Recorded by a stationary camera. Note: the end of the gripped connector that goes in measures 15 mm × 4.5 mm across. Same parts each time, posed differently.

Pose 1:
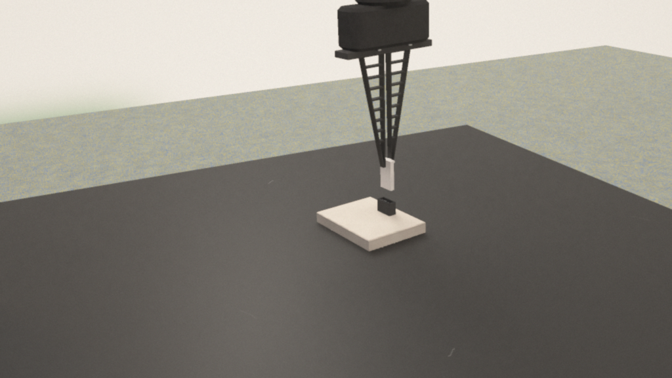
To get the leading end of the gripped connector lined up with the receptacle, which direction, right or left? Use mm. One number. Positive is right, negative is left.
-1.2
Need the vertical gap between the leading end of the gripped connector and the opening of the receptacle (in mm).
10.1

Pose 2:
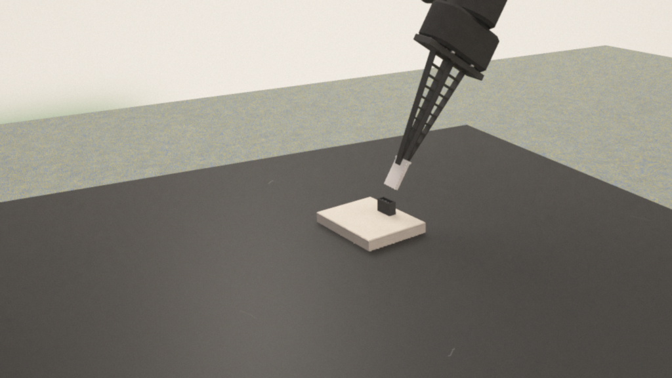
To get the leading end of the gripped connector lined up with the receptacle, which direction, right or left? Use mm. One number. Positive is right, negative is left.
-4.1
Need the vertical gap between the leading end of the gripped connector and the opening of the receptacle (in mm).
12.3

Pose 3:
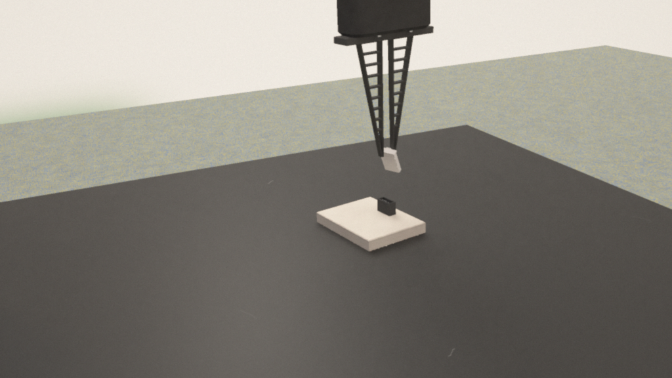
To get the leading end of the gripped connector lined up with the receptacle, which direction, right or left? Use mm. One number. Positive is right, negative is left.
-6.8
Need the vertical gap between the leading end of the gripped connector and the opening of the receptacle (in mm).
26.1

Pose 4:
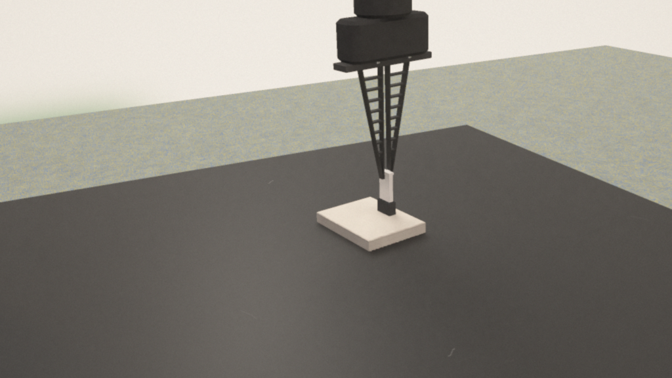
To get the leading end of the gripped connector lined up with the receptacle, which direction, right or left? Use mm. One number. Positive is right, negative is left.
0.0
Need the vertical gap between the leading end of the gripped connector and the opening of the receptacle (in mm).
0.2

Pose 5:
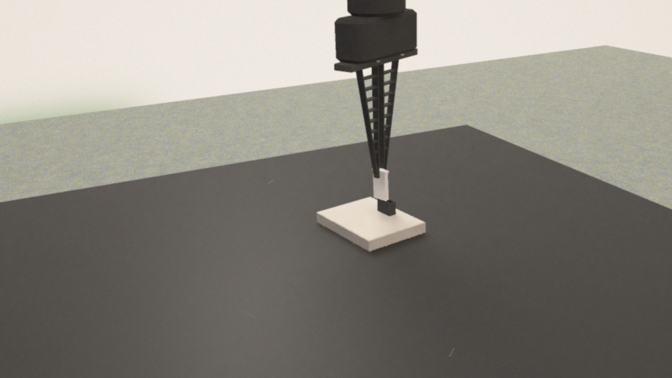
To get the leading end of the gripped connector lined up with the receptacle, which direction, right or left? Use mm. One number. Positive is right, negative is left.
4.8
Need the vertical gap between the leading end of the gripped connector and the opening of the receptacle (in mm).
1.9

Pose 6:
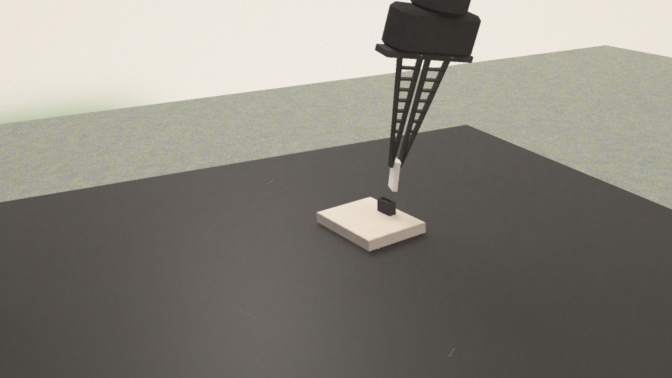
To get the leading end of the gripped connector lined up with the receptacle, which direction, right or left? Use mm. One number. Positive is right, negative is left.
-5.9
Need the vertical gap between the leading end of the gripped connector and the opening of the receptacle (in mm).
9.3

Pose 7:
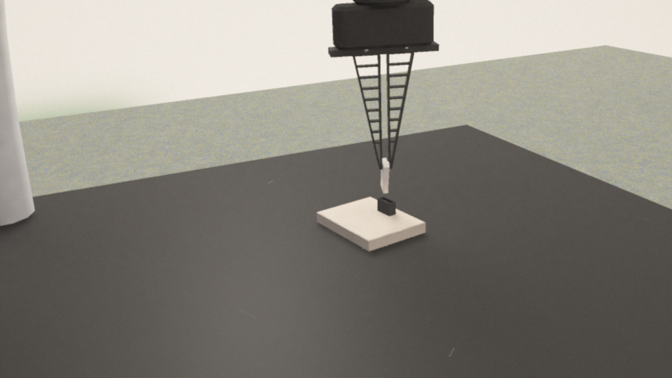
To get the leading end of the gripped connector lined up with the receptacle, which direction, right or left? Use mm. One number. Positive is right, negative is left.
1.8
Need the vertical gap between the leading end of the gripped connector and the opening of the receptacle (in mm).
11.5

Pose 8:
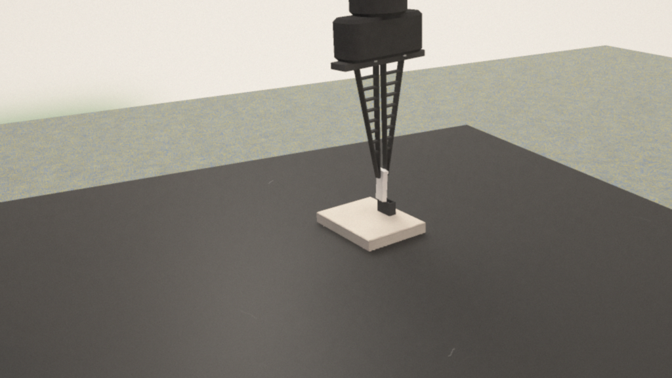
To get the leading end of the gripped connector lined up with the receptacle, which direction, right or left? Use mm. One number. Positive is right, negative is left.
5.0
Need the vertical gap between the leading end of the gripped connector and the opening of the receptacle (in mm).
1.7
